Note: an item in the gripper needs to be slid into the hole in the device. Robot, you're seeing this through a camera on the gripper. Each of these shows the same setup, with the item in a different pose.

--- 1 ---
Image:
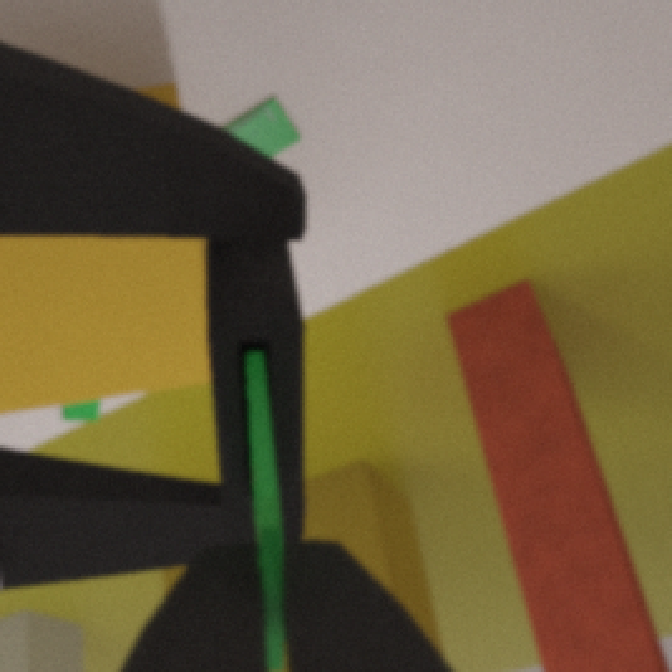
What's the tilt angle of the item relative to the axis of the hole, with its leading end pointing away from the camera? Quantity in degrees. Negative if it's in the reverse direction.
0.0

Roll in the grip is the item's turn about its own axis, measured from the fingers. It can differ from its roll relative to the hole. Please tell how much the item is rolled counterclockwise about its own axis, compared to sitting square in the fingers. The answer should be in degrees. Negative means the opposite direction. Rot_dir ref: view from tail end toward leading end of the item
0.0

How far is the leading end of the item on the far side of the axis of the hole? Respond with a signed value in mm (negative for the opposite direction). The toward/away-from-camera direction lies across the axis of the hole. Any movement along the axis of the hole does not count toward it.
0.0

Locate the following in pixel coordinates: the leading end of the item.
[257, 428]

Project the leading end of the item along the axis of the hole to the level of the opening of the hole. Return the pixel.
[257, 424]

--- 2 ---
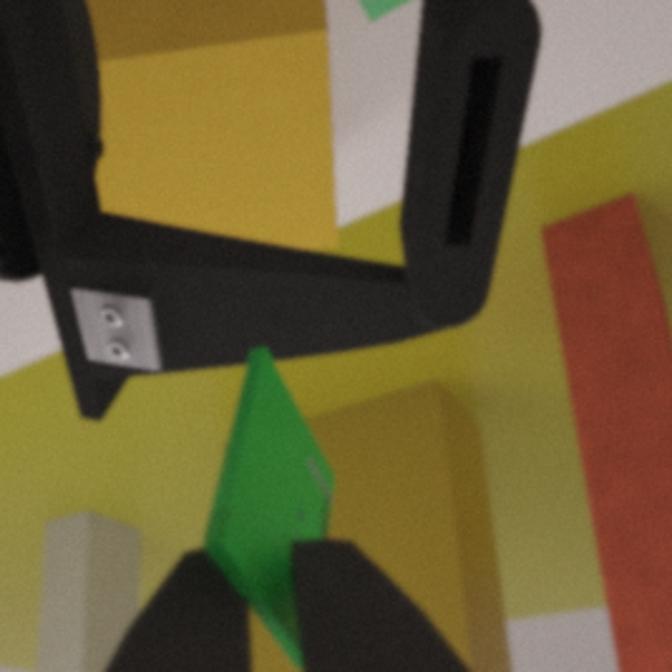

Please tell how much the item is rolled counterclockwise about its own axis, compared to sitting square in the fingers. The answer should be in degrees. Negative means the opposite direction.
23.5

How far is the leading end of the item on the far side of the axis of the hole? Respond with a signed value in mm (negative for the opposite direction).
15.9

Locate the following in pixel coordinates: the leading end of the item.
[295, 416]

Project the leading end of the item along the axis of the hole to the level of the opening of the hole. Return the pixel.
[298, 290]

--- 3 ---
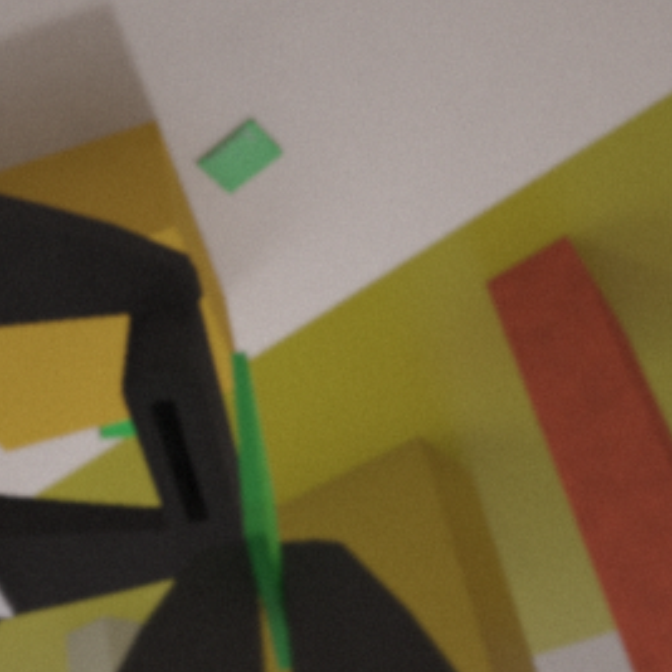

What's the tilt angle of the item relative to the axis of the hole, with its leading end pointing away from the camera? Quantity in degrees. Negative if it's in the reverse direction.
-1.2

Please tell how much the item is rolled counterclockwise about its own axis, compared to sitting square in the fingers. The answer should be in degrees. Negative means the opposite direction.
6.7

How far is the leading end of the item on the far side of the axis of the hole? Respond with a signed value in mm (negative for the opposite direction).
-17.7

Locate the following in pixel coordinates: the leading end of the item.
[253, 425]

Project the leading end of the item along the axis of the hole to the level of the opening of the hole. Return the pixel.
[248, 371]

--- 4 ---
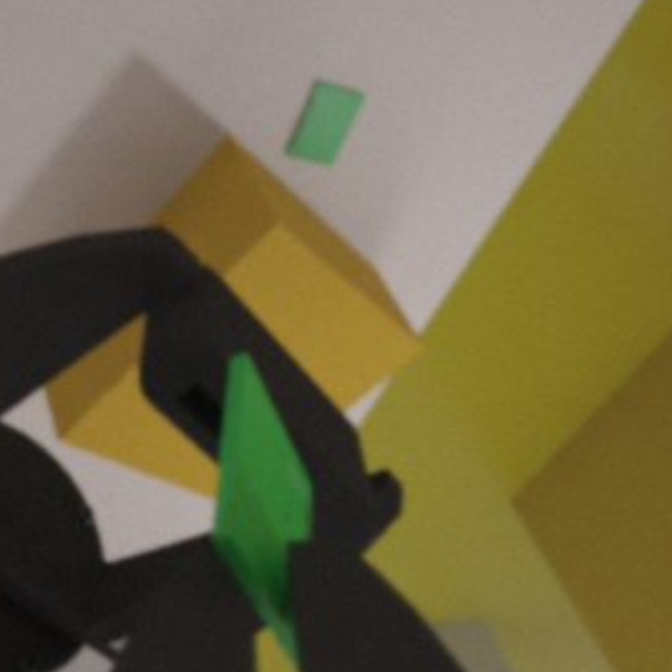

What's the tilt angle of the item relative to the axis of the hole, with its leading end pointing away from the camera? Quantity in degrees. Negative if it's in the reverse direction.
-3.2

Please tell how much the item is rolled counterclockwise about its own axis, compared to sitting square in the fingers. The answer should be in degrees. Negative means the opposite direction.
20.2

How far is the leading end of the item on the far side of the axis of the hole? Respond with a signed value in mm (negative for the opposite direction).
-5.2

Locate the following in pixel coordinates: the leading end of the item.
[273, 424]

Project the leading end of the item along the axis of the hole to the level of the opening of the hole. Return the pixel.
[273, 417]

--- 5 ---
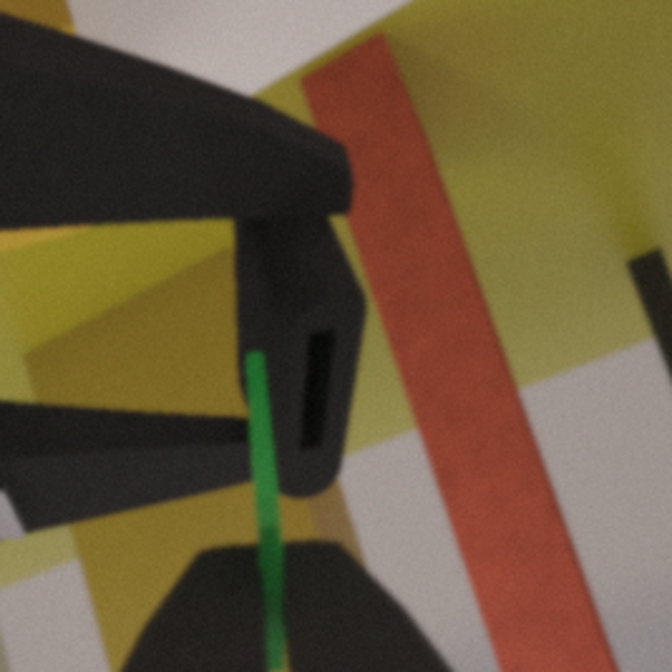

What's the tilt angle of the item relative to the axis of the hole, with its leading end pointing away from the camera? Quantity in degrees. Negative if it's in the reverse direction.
17.7

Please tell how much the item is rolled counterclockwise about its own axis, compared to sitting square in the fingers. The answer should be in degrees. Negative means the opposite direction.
0.0

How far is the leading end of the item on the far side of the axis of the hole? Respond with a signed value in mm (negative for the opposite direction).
-5.2

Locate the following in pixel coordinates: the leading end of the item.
[257, 428]

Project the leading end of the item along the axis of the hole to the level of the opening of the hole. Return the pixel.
[247, 397]
